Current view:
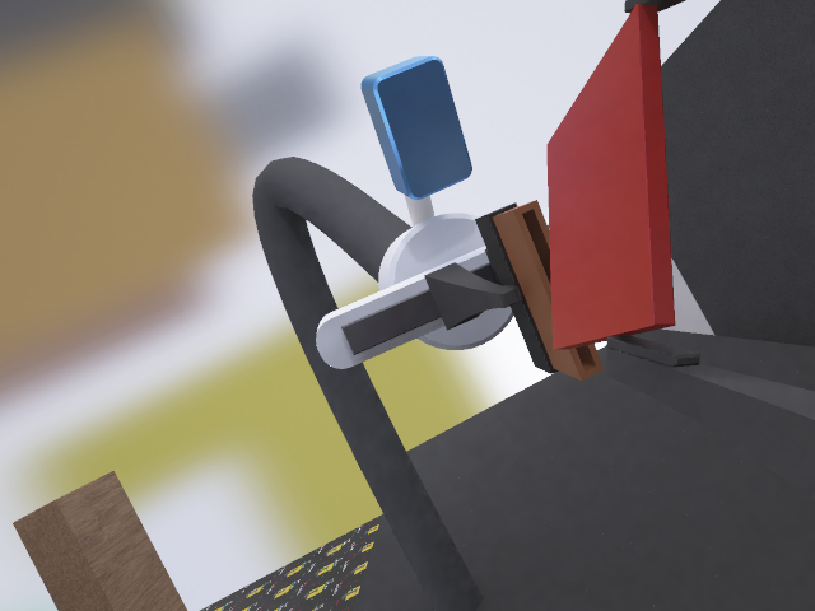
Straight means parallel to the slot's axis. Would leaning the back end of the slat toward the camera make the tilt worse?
Yes
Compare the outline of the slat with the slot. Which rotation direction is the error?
Clockwise
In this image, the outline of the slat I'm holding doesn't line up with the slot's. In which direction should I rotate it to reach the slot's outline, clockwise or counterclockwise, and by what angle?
Counterclockwise, 24°.
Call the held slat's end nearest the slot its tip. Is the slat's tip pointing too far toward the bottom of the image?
Yes
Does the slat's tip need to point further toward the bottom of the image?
No
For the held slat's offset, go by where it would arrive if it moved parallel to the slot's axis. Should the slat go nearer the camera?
No
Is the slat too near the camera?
Yes
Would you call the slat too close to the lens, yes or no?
Yes
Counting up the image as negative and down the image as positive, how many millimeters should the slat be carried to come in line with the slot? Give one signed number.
+12.3 mm
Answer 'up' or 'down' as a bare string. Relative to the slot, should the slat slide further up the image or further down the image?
down
